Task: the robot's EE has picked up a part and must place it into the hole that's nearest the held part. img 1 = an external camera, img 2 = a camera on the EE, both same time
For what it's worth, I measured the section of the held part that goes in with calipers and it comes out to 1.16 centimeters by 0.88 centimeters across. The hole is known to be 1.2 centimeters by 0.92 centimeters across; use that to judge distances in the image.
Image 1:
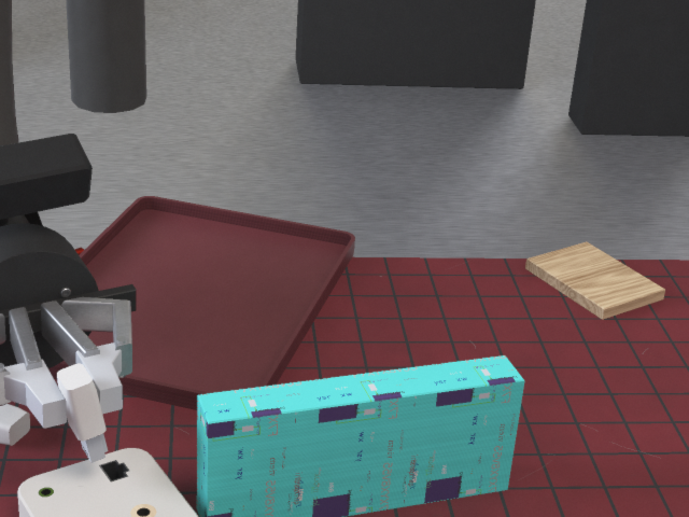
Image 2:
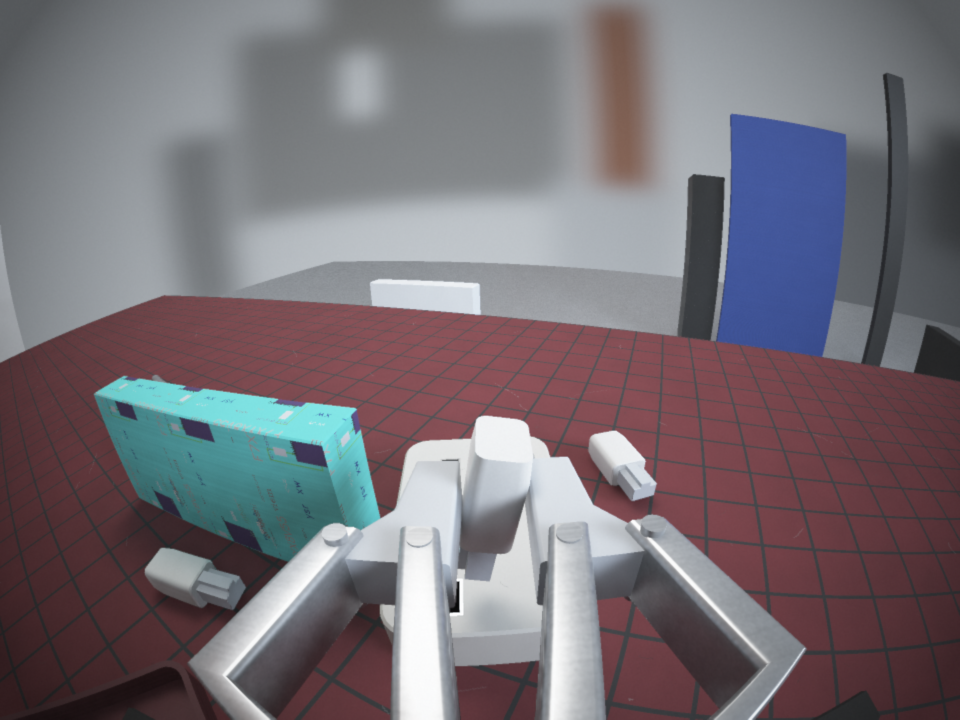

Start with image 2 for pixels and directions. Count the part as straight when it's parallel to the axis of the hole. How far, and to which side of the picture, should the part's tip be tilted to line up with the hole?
9° to the right

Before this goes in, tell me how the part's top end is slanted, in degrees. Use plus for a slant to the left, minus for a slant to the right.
-9°

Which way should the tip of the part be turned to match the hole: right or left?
Right

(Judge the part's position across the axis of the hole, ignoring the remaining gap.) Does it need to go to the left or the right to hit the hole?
left

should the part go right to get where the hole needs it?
no

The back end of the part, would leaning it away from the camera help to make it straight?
Yes

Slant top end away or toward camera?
away

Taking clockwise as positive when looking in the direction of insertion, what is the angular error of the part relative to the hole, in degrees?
3°

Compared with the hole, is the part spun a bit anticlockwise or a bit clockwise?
clockwise
